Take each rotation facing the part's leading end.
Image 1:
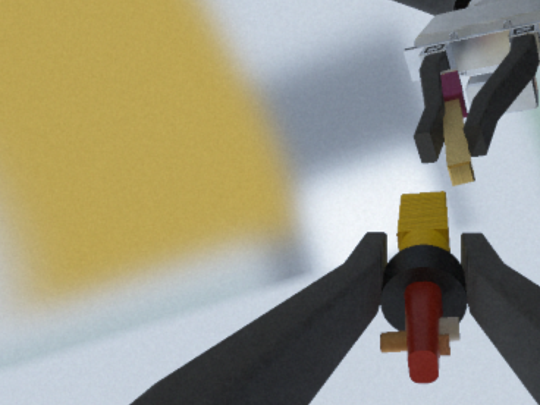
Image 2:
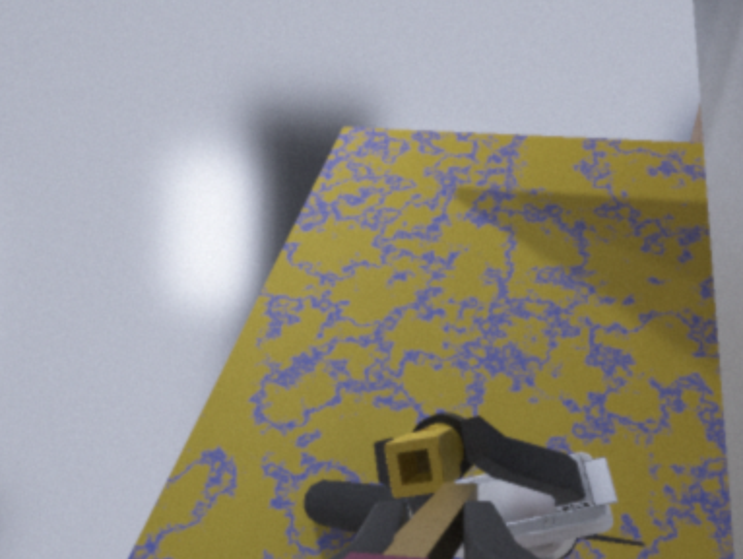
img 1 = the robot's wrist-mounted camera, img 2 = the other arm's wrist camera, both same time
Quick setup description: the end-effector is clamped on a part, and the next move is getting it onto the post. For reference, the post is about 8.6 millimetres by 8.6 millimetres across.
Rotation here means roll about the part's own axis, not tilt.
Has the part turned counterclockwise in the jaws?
no
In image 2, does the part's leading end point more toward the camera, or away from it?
toward
